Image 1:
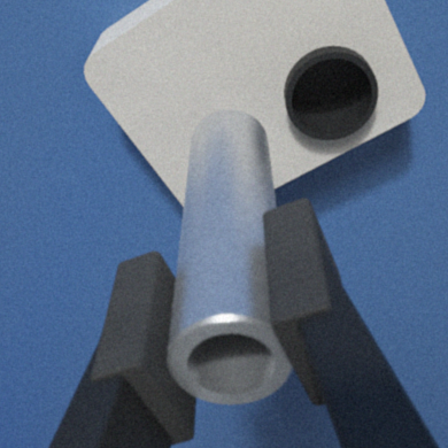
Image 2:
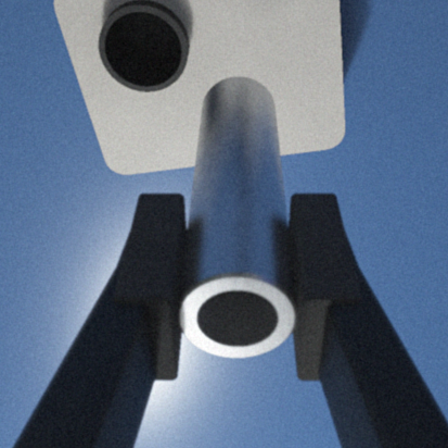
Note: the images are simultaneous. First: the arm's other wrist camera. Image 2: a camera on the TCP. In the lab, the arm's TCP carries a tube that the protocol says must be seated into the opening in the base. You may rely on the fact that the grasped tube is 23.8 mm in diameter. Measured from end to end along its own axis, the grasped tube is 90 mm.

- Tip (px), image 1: (229, 145)
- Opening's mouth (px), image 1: (331, 98)
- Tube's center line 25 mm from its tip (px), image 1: (229, 187)
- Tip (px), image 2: (238, 111)
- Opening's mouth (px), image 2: (143, 50)
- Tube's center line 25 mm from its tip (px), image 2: (238, 150)
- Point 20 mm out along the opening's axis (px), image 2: (134, 73)
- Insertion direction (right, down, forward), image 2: [0.00, -0.59, 0.81]
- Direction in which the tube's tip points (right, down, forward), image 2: [0.00, -0.59, 0.81]
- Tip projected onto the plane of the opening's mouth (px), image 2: (238, 76)
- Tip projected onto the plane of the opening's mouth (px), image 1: (229, 109)

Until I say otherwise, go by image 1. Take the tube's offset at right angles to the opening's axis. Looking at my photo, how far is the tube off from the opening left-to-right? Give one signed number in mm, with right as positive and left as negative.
-34.8 mm

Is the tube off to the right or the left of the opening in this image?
The left

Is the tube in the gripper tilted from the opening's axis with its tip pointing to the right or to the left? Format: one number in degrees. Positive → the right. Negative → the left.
0
